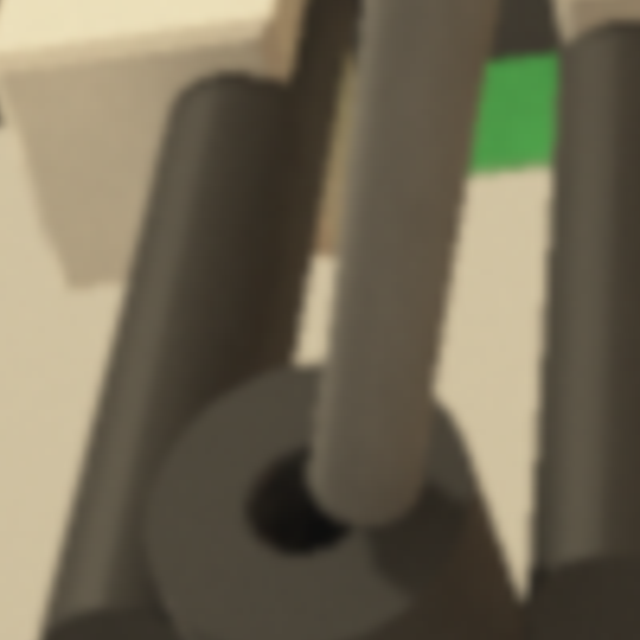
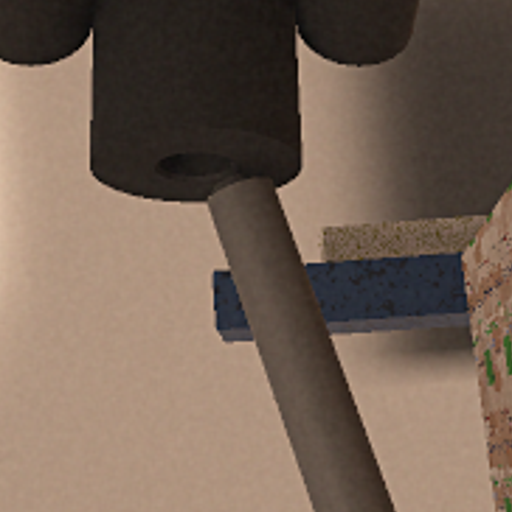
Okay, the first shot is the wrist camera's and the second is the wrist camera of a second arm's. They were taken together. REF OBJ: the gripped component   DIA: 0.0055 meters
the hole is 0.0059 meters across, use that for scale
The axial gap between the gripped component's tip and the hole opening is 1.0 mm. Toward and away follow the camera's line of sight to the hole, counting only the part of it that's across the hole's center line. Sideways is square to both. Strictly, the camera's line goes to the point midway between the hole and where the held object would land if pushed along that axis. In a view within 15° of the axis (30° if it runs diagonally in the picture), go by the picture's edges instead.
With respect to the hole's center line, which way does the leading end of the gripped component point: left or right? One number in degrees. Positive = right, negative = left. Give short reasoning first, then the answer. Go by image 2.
Leading end at x=235, y=181
20 mm back along its center line: x=325, y=429
If it were straight, that would be at x=242, y=442
The difference has a component of 83.3 px right
At about 13.8 px/mm, that's 83.3 / 13.8 = 6.0 mm
Its rear end leans asin(6.0 / 20) = 17° that way, so its leading end points left
Answer: -17
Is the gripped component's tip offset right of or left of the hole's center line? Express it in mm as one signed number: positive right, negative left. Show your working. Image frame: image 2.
Leading end at x=235, y=181, hole at x=196, y=167
Gap along the axis ≈ 1.0 mm
Pushed straight in, it lands at x=235, y=169
Its miss has a component of 39.4 px right
Scale that way ≈ 12.61 px/mm
Offset = 39.4 / 12.61 = 3.1 mm
Answer: +3.1
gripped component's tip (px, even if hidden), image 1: x=364, y=487
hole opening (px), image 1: x=308, y=500
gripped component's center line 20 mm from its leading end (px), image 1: x=398, y=238
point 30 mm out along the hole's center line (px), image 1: x=144, y=112
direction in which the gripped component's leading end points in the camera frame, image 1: [-0.10, 0.74, 0.67]
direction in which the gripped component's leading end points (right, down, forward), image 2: [-0.30, -0.85, 0.42]
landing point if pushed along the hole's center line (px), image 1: x=369, y=499
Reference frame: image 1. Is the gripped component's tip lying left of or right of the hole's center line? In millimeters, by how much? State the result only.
2.8 mm right
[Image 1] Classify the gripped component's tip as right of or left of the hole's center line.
right
